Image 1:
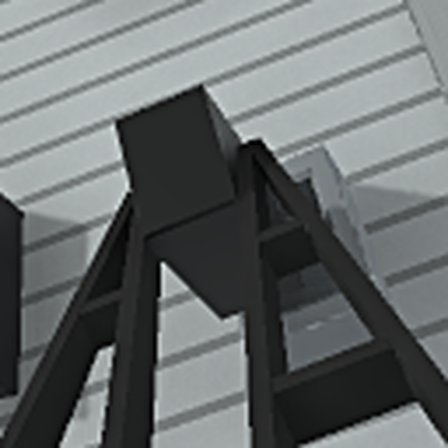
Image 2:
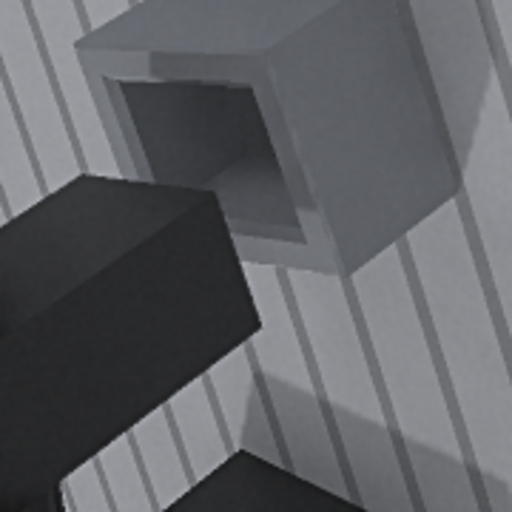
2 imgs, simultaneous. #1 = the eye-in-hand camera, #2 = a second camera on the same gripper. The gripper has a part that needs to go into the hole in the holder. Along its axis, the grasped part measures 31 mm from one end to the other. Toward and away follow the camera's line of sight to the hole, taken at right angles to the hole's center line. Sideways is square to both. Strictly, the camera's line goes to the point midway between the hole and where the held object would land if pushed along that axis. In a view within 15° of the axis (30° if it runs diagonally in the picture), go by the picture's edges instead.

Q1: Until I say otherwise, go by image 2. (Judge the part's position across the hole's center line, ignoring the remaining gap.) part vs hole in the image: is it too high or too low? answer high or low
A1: low

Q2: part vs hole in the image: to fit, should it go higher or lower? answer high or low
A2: high

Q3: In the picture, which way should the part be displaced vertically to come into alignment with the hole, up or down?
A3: Up
